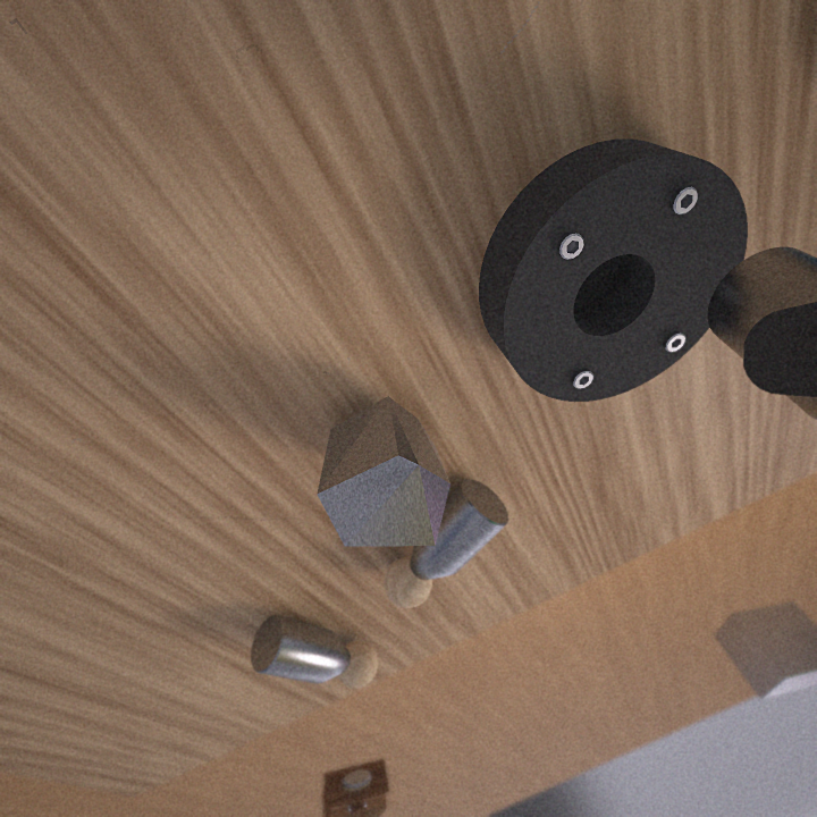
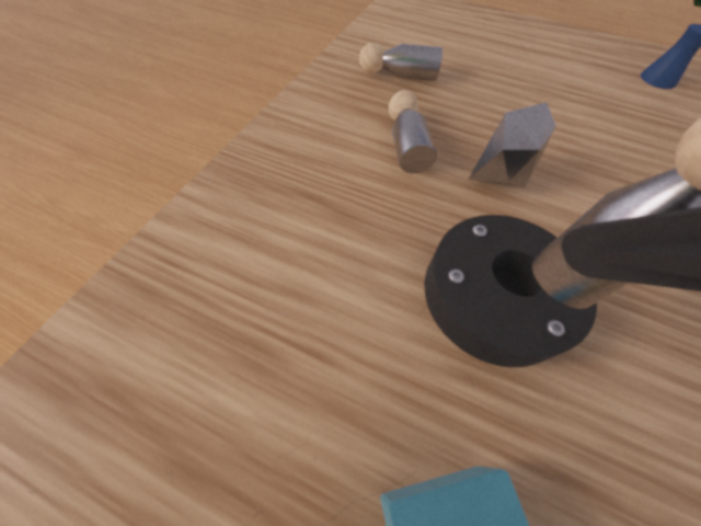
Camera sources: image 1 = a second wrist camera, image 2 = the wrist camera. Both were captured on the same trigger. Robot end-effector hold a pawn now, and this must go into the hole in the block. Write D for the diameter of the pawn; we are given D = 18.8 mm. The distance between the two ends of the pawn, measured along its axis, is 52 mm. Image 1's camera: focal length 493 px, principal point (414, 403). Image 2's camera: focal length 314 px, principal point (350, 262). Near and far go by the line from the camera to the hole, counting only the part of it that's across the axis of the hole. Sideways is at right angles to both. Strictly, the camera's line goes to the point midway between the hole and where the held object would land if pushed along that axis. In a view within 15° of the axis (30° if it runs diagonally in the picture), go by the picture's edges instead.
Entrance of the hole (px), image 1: (614, 297)
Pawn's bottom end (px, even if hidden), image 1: (758, 297)
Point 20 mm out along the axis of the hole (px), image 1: (671, 341)
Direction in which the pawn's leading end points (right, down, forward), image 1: [-0.06, -0.58, 0.81]
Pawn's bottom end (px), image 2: (562, 279)
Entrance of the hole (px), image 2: (518, 272)
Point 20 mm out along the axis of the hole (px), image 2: (549, 242)
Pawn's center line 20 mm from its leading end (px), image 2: (624, 234)
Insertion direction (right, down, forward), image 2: [-0.04, 0.51, 0.86]
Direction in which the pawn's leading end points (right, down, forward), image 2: [-0.20, 0.58, 0.79]
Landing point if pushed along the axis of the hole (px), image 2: (521, 310)
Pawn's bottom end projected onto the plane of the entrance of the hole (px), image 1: (676, 251)

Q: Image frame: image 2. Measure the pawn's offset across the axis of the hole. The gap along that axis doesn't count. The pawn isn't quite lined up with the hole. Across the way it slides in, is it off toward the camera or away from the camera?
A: toward

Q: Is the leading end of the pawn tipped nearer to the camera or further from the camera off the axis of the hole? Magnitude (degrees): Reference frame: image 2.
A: Nearer, 11°

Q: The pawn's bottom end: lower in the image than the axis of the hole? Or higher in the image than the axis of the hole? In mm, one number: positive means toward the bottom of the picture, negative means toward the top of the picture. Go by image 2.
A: 10.2

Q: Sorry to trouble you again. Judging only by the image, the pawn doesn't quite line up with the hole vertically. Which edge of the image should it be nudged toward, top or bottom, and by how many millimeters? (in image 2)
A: Top, 10.2 mm
